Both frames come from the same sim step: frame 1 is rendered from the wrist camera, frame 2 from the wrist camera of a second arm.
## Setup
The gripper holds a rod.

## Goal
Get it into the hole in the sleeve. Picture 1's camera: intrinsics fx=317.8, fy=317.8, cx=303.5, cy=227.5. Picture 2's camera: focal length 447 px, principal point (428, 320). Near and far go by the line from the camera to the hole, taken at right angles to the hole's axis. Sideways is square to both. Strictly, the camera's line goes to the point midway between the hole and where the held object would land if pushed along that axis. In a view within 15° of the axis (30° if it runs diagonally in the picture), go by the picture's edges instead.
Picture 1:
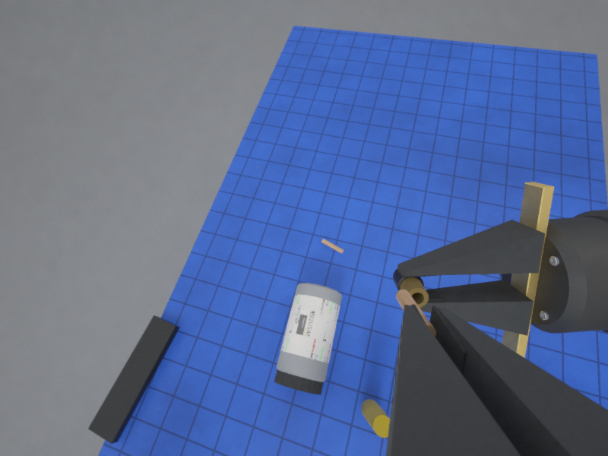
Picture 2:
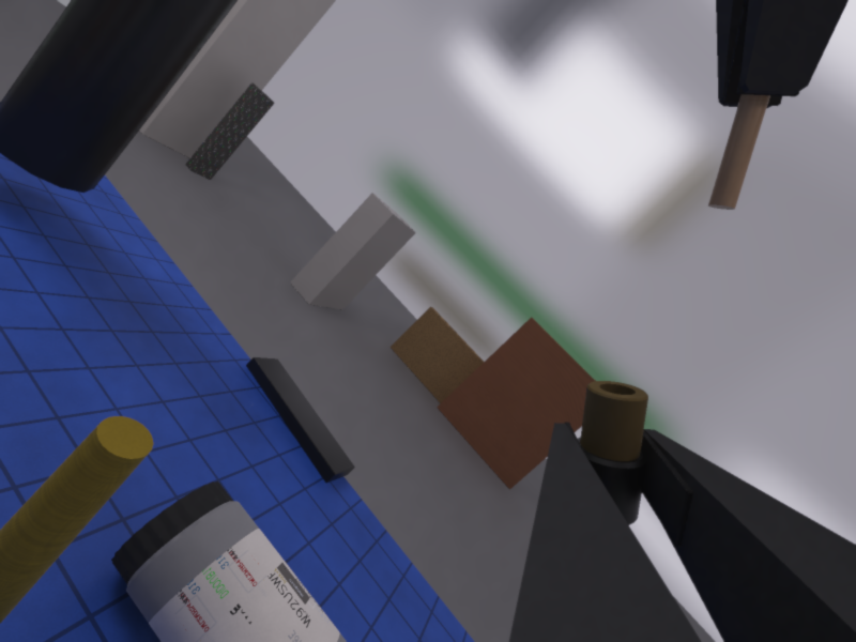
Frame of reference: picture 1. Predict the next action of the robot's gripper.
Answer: Tilt the rod's back end 4 degrees left and 6 degrees away from the camera, pivoting on its tip. Move the rod 0.55 cm right and 3.04 cm away from the camera. Then guide it straight in.
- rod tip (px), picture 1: (402, 295)
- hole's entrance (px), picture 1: (417, 298)
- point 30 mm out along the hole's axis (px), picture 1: (435, 331)
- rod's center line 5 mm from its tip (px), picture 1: (405, 300)
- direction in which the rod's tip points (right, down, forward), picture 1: [0.06, -0.17, 0.98]
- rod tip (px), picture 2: (721, 207)
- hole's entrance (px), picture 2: (617, 389)
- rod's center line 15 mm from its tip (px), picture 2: (741, 141)
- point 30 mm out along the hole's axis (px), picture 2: (636, 250)
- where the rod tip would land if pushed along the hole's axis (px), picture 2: (693, 373)
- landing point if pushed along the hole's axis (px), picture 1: (384, 257)
